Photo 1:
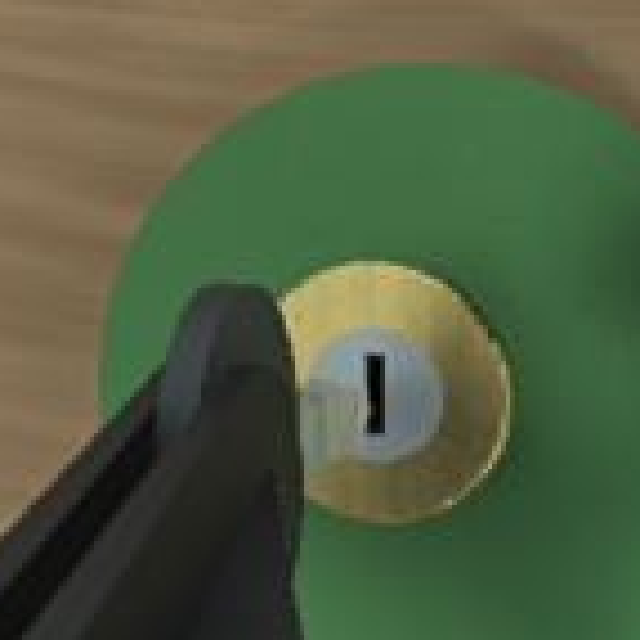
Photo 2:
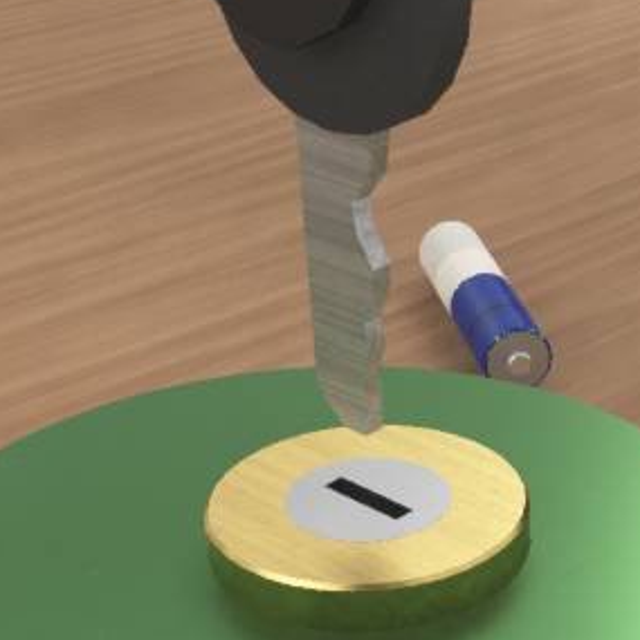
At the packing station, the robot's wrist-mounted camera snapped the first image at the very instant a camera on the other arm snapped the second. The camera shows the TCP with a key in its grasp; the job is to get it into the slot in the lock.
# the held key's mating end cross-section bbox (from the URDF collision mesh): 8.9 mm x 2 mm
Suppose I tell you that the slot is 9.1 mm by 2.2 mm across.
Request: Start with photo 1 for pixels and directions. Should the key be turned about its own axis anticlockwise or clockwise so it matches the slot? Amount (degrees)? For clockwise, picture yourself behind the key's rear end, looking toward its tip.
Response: 0°
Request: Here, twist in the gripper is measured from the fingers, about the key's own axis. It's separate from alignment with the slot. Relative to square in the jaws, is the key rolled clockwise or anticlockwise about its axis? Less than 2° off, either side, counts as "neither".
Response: neither
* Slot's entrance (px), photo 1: (374,394)
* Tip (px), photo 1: (358,400)
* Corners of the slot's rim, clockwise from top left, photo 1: (363,352), (384,353), (385,435), (364,434)
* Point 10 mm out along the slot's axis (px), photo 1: (351,403)
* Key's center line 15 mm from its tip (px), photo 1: (319,415)
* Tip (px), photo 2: (363,427)
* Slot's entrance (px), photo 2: (368,498)
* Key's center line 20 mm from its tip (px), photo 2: (348,206)
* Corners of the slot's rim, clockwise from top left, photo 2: (323,486), (341,477), (413,510), (396,520)
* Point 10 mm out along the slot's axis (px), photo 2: (361,398)
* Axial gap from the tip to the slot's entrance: 7.1 mm
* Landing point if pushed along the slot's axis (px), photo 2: (368,498)
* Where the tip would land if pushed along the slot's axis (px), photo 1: (374,394)
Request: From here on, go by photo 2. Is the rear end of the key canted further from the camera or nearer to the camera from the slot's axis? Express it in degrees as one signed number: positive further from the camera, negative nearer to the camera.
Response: 0
